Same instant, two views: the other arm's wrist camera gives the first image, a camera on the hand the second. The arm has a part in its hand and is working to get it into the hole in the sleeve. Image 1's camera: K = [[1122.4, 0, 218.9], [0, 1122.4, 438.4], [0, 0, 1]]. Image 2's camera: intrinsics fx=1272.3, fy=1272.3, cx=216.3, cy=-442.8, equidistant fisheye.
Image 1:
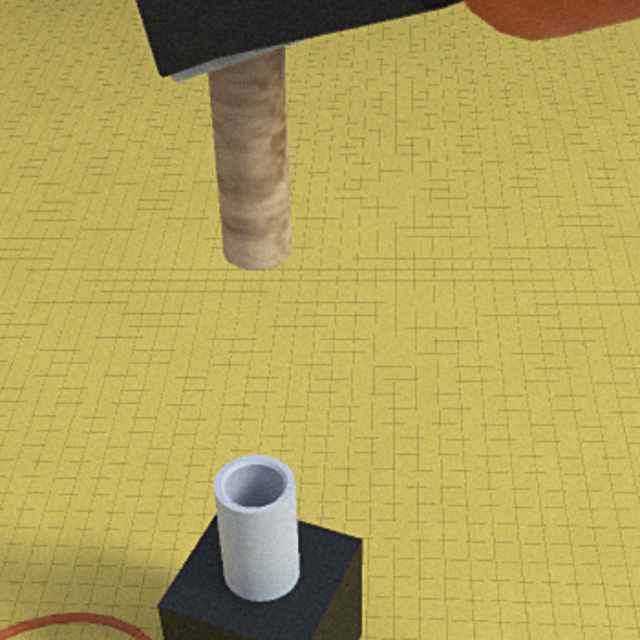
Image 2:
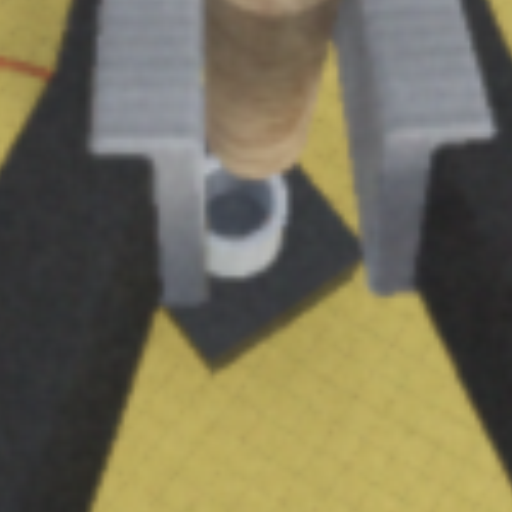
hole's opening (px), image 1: x=254, y=483
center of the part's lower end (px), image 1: x=257, y=254
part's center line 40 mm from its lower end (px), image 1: x=246, y=72
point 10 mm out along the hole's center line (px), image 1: x=251, y=455
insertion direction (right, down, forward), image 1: [0.08, 0.72, 0.68]
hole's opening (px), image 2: x=233, y=200
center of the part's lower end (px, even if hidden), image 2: x=256, y=132
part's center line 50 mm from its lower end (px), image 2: x=269, y=12
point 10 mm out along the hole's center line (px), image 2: x=233, y=189
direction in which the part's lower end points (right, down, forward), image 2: [0.00, 0.66, 0.75]
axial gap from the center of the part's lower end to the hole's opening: 71.2 mm
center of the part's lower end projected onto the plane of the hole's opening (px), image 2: x=249, y=224
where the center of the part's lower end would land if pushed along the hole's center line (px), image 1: x=274, y=490

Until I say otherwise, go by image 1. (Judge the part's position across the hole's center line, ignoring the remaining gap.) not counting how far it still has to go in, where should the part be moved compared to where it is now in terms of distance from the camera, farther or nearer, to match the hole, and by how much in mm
farther, 3.1 mm

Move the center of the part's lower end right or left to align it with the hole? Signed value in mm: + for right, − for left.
-4.9

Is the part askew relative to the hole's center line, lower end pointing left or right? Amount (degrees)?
0°

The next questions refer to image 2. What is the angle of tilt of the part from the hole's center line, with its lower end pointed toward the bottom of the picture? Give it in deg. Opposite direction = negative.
0
